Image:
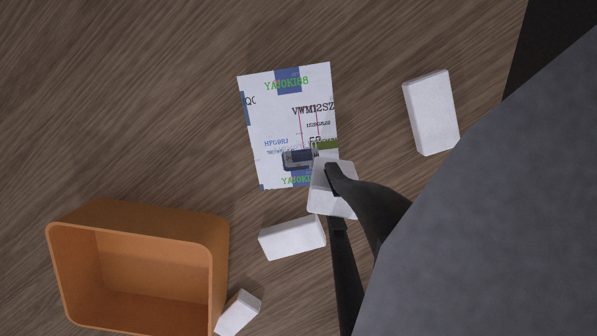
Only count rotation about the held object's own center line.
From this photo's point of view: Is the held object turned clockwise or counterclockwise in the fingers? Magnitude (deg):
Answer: clockwise, 5.6°
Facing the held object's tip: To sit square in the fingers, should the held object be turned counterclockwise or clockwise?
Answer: clockwise
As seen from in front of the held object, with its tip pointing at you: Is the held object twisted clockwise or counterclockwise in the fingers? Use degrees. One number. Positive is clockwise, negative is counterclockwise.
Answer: -5.6
